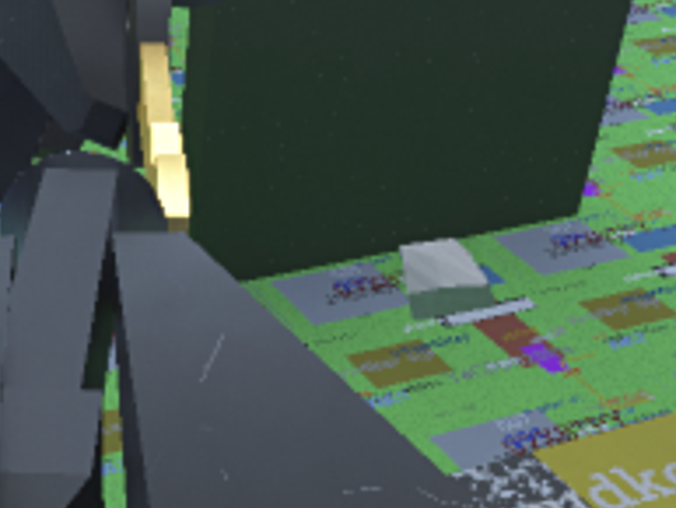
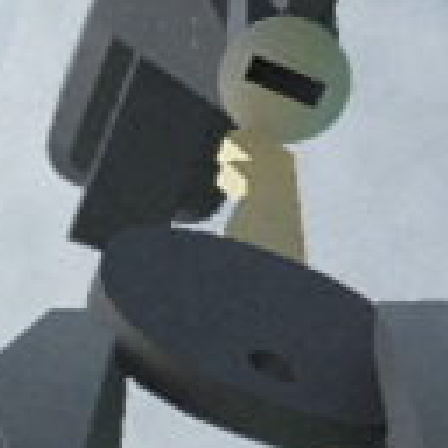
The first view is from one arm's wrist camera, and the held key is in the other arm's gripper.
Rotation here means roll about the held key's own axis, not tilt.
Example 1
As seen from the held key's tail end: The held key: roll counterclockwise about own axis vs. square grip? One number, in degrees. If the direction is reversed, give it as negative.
-23

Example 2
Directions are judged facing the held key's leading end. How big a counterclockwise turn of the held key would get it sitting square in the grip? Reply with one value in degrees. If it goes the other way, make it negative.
-23
